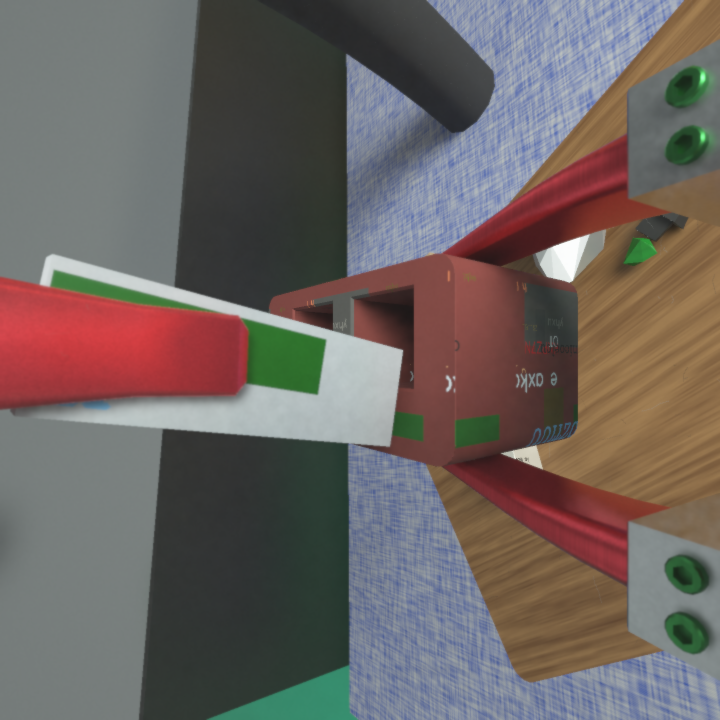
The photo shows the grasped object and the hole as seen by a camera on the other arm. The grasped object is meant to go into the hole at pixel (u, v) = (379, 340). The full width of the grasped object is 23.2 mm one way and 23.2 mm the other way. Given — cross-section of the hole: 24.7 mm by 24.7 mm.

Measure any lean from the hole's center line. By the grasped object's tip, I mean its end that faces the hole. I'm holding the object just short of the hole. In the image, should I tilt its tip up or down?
Up
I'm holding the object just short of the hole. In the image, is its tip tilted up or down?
Down
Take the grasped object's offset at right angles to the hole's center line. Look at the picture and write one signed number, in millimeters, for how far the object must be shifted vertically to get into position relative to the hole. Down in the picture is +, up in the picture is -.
-14.4 mm
